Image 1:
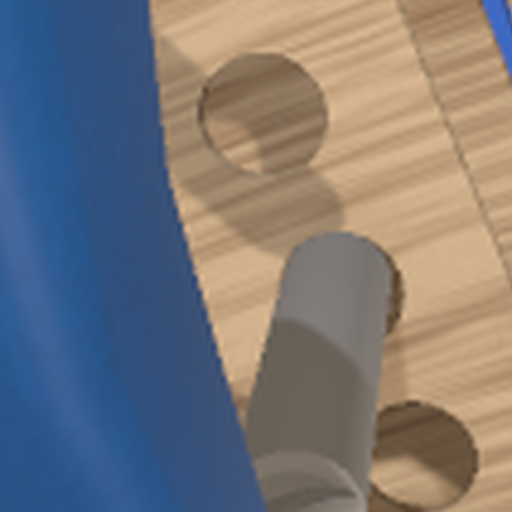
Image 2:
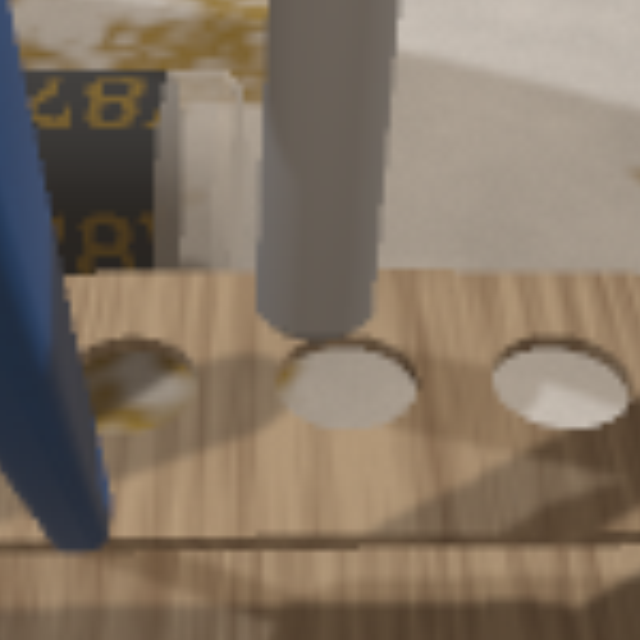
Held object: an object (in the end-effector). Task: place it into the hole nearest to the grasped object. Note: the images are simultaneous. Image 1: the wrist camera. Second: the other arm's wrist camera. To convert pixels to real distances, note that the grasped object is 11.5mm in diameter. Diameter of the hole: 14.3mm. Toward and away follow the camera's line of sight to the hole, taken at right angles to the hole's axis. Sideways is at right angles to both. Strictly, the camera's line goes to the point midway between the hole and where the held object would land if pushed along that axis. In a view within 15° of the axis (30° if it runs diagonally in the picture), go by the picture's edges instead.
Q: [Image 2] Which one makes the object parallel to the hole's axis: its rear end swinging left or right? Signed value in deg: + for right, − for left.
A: -1.8
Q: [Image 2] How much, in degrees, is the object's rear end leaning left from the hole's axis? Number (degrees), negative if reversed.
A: -1.8
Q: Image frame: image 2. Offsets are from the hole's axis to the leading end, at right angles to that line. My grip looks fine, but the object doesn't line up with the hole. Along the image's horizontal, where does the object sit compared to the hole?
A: To the left of it.
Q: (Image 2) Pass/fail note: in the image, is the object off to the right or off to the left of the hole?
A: Off to the left
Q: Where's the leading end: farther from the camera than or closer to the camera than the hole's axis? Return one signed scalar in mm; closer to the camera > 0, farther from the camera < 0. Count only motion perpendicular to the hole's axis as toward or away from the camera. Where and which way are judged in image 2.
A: -2
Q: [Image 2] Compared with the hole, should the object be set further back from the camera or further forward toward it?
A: Further forward
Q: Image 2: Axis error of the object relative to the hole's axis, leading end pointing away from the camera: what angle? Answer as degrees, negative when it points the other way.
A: -10.1
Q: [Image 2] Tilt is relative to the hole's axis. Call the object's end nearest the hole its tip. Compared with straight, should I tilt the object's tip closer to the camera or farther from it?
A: Farther from the camera.
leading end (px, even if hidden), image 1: (337, 278)
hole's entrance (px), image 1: (340, 292)
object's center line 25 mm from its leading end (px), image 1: (320, 368)
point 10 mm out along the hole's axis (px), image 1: (318, 327)
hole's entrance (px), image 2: (346, 380)
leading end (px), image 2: (313, 317)
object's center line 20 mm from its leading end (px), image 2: (325, 126)
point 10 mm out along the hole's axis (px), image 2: (349, 300)
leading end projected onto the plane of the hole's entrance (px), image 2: (312, 363)
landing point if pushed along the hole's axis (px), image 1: (350, 259)
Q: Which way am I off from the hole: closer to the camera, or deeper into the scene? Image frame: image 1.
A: Closer to the camera.
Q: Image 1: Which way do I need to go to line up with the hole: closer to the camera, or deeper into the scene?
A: Deeper into the scene.
